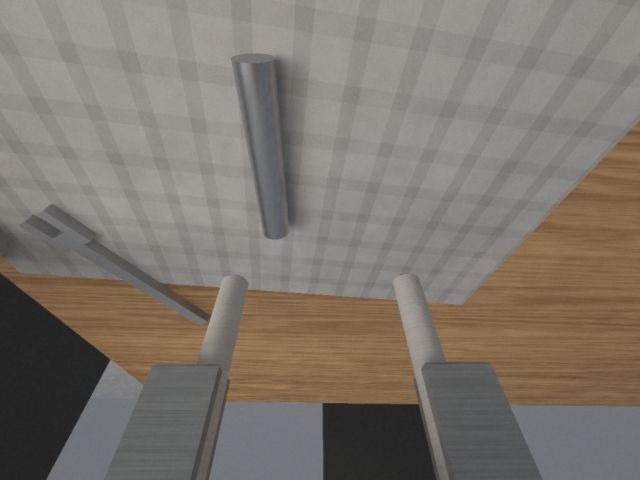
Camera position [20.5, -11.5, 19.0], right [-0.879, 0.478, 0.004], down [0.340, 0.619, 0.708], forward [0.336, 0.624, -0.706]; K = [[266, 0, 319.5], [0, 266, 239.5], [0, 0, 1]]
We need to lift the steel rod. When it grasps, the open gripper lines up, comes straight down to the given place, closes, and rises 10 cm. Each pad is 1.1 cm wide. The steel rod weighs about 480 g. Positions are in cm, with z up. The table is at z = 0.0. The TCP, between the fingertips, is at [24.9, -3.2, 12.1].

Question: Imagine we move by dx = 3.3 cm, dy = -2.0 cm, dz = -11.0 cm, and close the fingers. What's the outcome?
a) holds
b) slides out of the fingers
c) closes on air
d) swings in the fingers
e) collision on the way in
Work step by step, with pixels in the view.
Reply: Open fingertips: [223, 153] and [309, 152]
Their height above the table: 1.1 cm
Way in: clear.
The fingers overlap it by 1.4 cm from their tips.
Width at the pads: 2.3 cm
Once gripped, the pads press on it about 5° from head-on.
Weight: about 480 g
Center of mass: [267, 164], 0.8 cm horizontally from the middle of where it's gripped
The pads can hold that.
Answer: a

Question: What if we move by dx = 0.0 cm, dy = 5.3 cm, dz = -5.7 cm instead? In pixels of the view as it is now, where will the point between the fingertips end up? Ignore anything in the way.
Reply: [355, 252]

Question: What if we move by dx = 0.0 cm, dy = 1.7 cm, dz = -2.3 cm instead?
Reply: [335, 260]

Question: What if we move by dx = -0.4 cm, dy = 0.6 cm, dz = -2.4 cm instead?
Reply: [332, 243]

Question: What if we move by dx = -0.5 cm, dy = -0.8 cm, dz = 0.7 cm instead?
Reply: [321, 277]
